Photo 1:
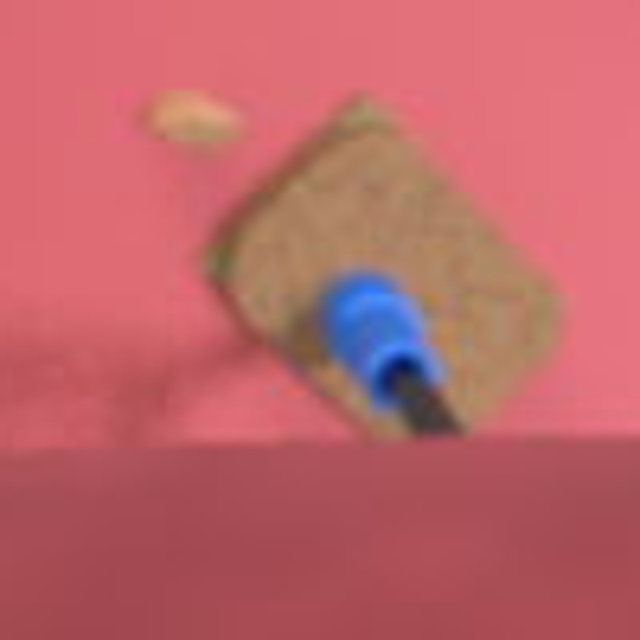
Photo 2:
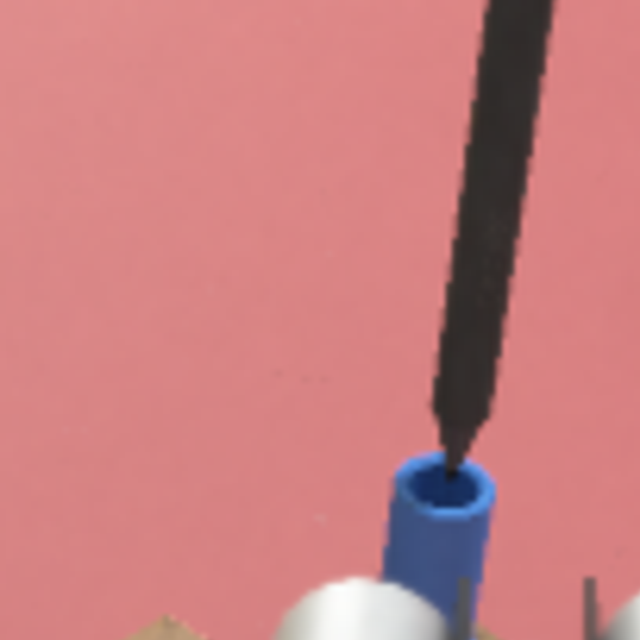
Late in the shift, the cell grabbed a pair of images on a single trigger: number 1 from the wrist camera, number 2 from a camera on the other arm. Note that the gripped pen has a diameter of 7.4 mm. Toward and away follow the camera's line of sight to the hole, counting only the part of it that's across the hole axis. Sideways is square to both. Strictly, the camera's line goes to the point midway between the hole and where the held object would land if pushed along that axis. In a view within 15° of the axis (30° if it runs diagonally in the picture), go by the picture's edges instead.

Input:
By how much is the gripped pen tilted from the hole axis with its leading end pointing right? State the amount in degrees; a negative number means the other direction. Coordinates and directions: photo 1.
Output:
0
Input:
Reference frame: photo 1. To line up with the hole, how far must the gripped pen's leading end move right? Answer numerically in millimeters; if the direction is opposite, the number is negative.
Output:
-0.6
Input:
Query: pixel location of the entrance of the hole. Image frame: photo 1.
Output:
(402, 379)
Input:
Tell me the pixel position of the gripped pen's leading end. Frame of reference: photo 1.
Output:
(406, 378)
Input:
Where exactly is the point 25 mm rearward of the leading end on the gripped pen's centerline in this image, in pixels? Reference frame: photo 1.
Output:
(431, 423)
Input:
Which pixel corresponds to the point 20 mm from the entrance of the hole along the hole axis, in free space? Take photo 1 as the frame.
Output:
(421, 414)
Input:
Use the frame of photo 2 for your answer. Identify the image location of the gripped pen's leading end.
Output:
(450, 482)
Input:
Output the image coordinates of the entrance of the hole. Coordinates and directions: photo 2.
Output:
(444, 483)
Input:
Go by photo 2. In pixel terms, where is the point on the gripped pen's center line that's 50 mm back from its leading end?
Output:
(502, 125)
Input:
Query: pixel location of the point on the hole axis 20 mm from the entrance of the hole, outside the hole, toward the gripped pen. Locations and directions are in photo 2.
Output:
(464, 349)
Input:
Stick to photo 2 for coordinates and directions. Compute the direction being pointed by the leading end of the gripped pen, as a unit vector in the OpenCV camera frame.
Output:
[-0.13, 0.73, 0.67]
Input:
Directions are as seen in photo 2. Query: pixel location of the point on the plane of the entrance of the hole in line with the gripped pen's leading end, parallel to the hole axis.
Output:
(450, 483)
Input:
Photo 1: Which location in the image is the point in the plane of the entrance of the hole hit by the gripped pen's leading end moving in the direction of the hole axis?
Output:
(405, 378)
